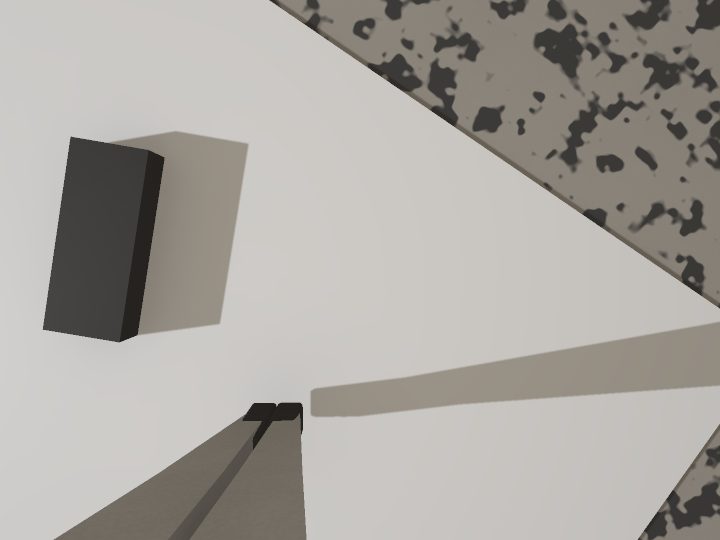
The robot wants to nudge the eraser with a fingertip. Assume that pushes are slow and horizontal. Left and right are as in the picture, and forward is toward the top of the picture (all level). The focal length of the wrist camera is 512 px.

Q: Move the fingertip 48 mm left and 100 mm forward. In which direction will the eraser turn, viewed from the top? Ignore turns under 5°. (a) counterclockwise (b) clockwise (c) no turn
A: a

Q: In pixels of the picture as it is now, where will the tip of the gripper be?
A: (109, 82)

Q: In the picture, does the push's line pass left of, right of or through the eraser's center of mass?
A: Right of it

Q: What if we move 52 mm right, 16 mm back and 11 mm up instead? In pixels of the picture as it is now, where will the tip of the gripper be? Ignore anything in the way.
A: (455, 485)

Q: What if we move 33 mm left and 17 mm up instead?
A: (145, 439)
